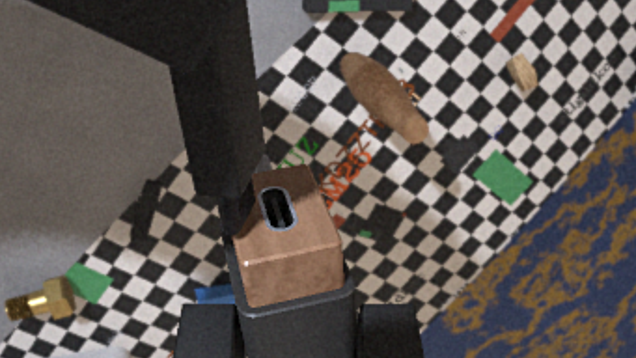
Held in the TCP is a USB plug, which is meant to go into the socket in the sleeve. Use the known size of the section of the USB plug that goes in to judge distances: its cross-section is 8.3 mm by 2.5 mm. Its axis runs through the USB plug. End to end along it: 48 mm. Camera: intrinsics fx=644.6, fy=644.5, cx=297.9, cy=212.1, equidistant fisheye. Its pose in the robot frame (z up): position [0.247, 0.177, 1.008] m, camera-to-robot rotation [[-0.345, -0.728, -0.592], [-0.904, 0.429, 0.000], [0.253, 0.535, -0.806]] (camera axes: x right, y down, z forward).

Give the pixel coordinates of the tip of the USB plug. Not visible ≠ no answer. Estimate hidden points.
[239, 216]
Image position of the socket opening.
[277, 208]
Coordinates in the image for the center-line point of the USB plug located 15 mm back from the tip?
[222, 116]
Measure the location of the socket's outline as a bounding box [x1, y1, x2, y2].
[261, 188, 293, 228]
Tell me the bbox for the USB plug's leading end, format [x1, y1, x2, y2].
[222, 197, 255, 236]
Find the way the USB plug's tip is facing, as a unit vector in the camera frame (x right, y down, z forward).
[0.08, 0.78, 0.62]
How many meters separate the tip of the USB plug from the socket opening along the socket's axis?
0.001 m
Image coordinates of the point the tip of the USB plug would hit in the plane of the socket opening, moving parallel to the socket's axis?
[241, 224]
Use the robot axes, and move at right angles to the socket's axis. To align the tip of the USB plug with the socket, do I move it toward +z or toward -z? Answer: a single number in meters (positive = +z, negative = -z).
-0.002
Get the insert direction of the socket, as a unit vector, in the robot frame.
[-0.96, 0.26, -0.07]
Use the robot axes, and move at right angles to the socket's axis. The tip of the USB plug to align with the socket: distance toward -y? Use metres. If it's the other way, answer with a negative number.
0.005
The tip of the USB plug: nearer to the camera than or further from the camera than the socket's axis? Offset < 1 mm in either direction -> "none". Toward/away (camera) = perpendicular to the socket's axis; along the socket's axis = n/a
Nearer
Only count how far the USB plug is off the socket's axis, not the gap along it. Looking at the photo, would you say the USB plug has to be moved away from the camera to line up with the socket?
Yes
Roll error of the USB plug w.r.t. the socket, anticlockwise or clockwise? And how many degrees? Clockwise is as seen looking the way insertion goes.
28° clockwise
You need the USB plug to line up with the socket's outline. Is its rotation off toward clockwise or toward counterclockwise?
It's off toward clockwise.
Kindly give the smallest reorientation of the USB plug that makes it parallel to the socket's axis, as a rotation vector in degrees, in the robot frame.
[0, 0, 0]
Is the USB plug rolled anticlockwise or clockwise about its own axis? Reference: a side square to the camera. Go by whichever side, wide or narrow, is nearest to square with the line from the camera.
Clockwise
